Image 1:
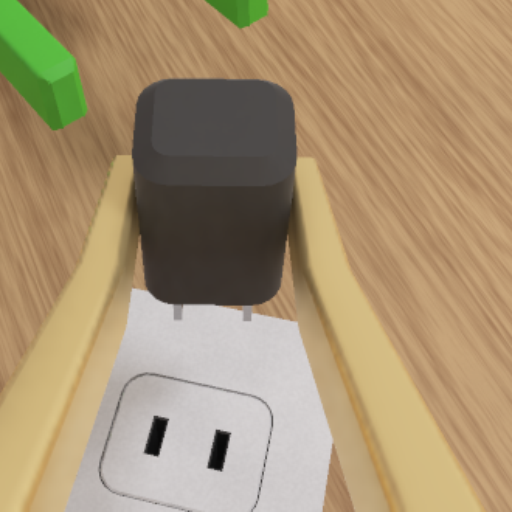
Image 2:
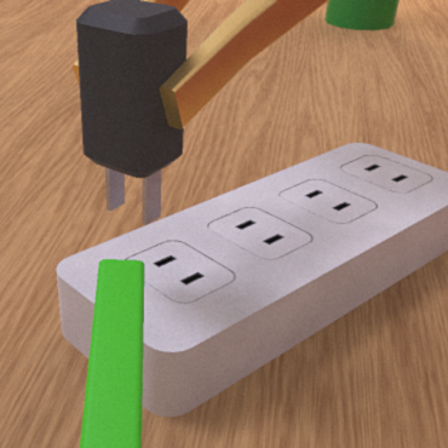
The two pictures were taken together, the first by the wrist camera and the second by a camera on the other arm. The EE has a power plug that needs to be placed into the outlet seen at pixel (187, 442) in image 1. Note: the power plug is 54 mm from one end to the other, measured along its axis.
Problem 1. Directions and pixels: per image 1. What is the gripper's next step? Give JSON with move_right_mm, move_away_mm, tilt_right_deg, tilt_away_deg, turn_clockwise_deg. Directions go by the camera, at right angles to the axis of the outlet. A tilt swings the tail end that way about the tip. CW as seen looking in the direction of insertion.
{"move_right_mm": -5.1, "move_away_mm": -16.2, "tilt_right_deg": 0, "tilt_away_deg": 0, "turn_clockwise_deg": 12}
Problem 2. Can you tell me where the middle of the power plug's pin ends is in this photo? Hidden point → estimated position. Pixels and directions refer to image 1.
[212, 306]
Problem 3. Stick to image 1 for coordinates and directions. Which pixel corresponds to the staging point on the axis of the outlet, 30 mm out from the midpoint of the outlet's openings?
[184, 376]
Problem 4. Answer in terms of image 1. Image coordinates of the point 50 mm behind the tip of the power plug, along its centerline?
[214, 135]
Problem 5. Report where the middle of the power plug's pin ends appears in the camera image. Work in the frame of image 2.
[133, 214]
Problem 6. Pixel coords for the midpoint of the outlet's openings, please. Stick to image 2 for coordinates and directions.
[178, 269]
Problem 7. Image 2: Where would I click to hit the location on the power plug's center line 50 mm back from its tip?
[131, 25]
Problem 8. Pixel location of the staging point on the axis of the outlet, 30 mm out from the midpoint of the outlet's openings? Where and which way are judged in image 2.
[181, 181]
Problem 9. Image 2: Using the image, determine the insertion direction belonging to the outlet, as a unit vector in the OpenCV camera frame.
[-0.01, 0.82, 0.57]
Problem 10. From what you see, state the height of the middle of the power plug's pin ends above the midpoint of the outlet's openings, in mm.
24.9 mm
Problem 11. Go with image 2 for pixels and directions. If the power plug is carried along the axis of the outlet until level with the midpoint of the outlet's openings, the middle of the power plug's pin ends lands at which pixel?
[133, 287]
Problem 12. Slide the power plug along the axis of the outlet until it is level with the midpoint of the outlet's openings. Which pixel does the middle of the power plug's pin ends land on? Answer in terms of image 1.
[212, 365]
